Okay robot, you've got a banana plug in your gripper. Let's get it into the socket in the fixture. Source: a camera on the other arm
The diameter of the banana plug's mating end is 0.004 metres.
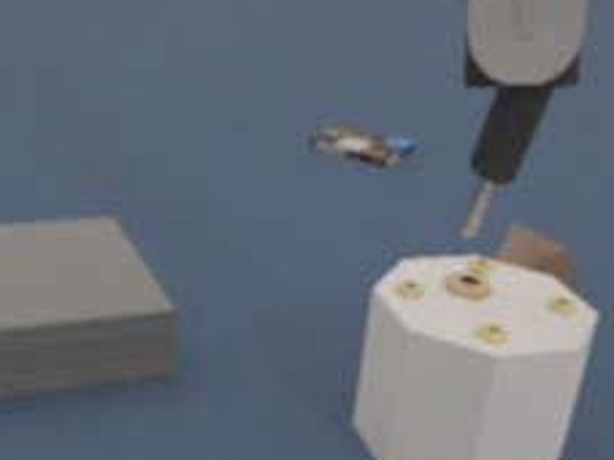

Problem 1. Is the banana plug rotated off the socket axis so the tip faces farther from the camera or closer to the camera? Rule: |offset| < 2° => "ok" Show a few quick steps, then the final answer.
If it were straight, the banana plug would be seen about 69° from end-on
It's seen about 52° from end-on
Its rear end leans 69 - 52 = 17° closer to the camera, so its tip points farther from the camera
Answer: Farther

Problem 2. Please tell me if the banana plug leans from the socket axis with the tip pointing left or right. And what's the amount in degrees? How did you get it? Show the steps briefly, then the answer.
Tip at (465, 233)
30 mm back along its center line: (513, 119)
If it were straight, that would be at (492, 95)
The difference has a component of 24.5 px right
At about 5.15 px/mm, that's 24.5 / 5.15 = 4.8 mm
Its rear end leans asin(4.8 / 30) = 9° that way, so its tip points left
Answer: Left, 9°

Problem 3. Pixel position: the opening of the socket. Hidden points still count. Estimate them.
(469, 280)

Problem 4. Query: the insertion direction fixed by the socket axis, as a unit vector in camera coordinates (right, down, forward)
[-0.10, 0.87, 0.49]

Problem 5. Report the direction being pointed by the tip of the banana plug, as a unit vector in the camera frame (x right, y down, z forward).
[-0.18, 0.65, 0.73]

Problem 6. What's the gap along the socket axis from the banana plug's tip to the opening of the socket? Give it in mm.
9.2 mm

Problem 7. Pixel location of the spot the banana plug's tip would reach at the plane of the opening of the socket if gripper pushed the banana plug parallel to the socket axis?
(458, 272)
